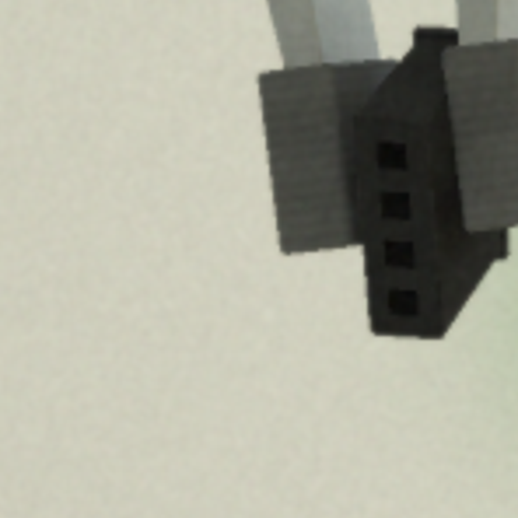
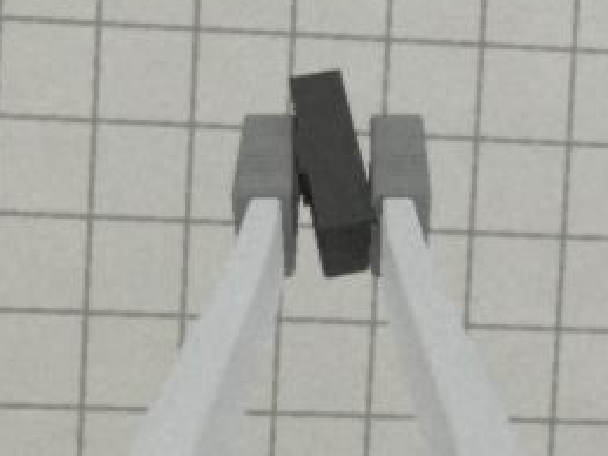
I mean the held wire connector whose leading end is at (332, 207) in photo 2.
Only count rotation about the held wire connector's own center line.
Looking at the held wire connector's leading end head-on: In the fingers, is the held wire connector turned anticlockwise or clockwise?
clockwise
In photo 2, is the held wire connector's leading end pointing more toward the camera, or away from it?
away
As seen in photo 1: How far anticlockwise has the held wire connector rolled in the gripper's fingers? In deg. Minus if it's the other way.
-12
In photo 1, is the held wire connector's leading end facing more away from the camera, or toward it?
toward
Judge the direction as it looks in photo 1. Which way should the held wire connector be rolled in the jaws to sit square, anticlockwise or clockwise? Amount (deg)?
12° anticlockwise
